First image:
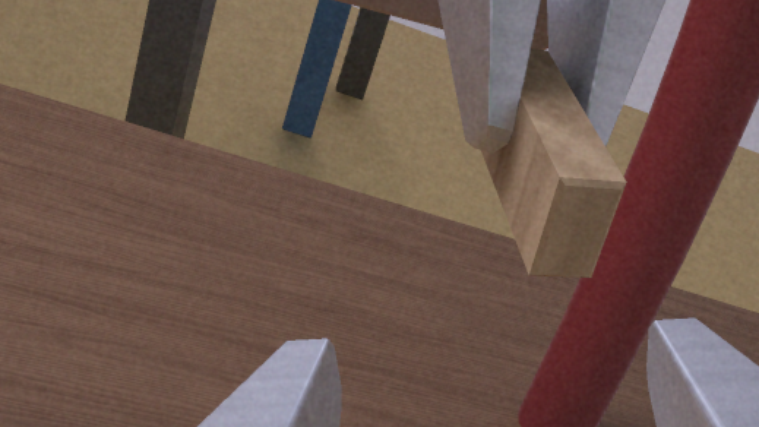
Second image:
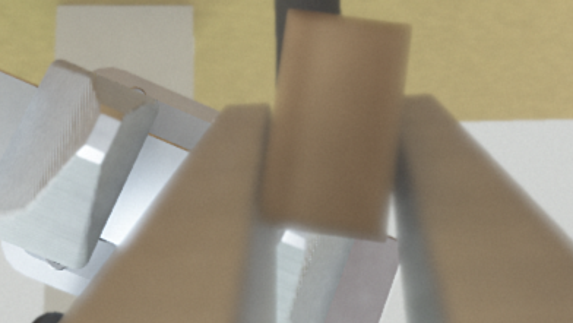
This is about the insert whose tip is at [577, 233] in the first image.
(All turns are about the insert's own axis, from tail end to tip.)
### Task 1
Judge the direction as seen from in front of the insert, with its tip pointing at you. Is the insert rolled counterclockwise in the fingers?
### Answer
Yes
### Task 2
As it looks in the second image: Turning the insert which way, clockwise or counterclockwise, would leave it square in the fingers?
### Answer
Counterclockwise
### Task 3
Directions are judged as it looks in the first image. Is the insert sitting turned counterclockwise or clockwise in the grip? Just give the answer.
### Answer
Counterclockwise
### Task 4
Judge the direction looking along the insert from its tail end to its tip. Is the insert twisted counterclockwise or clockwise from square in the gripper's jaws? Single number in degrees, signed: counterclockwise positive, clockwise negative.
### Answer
-11
